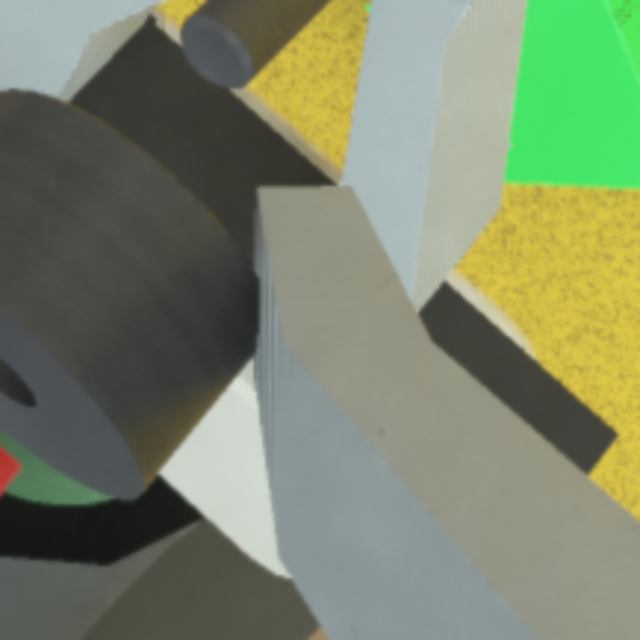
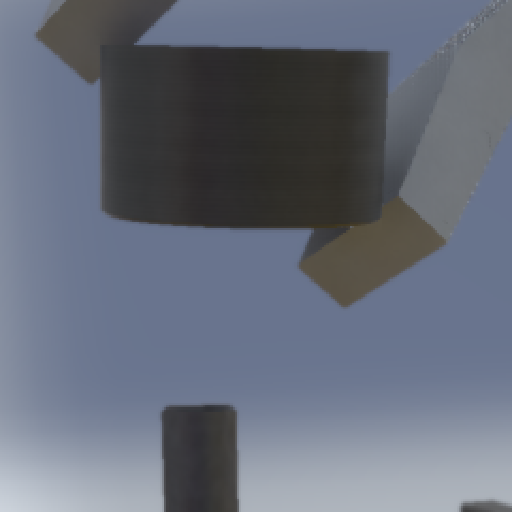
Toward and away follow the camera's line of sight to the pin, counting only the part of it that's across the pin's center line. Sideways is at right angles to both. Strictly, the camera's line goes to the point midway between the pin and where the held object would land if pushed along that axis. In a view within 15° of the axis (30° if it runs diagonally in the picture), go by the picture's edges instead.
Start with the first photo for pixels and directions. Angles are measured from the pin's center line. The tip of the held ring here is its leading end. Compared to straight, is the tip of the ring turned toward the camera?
Yes
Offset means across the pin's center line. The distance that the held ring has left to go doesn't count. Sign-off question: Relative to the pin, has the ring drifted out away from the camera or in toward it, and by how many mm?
In toward the camera, 3.3 mm
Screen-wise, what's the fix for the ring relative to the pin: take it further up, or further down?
Take it further up on the screen.
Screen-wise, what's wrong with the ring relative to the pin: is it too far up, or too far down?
It's too far down on the screen.
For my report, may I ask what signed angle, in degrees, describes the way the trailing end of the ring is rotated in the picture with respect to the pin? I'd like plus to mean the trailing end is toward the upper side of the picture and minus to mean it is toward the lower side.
-3°
